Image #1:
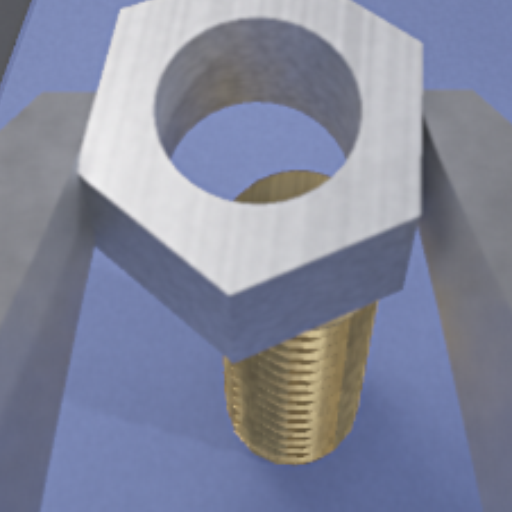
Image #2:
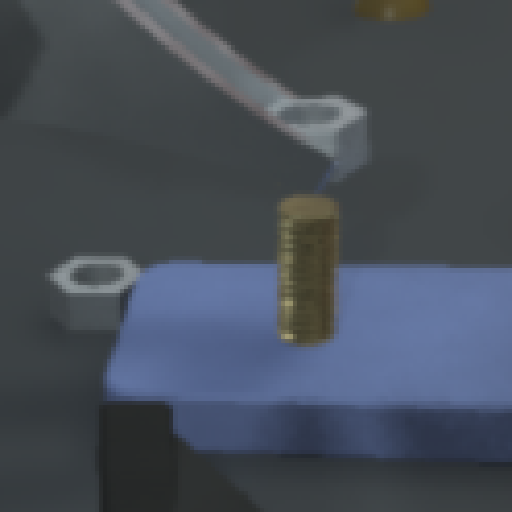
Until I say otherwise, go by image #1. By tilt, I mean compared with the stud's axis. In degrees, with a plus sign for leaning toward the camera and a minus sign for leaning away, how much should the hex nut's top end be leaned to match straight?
-2°

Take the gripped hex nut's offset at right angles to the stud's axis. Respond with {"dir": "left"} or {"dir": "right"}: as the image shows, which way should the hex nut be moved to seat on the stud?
{"dir": "right"}

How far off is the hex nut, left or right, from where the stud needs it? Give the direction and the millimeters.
3.1 mm left

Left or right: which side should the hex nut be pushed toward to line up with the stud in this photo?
right
